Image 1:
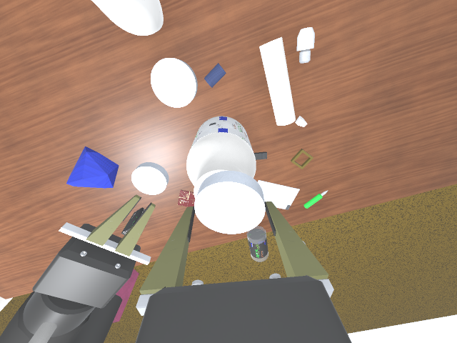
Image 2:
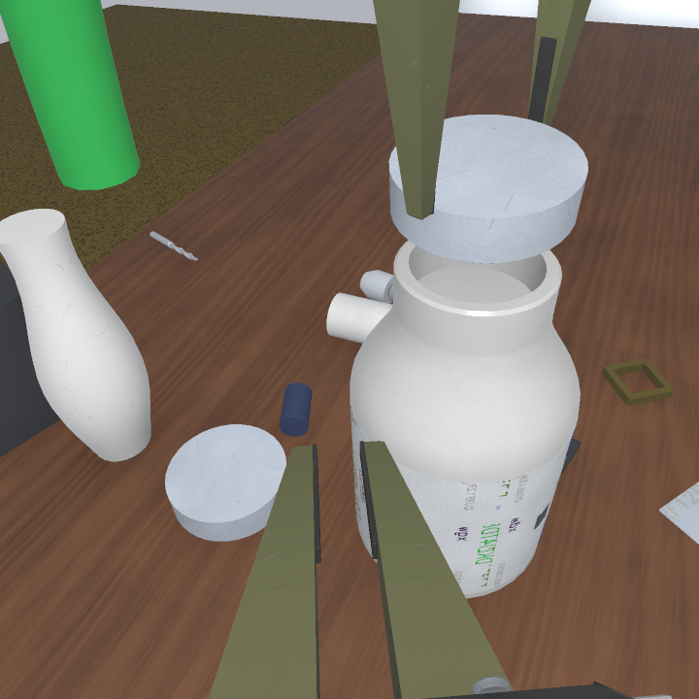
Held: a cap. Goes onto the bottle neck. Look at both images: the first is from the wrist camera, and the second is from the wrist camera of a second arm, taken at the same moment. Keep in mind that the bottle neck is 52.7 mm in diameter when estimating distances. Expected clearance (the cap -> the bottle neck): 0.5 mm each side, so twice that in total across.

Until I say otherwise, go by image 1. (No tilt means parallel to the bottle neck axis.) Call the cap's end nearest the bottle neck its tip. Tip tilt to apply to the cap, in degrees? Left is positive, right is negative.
+6°
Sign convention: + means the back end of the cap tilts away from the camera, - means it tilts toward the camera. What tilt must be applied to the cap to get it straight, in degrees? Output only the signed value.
-3
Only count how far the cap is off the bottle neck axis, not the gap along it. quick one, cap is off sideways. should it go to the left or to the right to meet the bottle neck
to the left
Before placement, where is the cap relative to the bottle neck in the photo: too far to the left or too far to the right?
It's too far to the right.
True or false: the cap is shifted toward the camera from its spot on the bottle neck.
True
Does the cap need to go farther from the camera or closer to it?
Farther from the camera, by 5.9 mm.
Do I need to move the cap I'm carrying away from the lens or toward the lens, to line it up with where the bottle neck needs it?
I need to move it away from the lens.
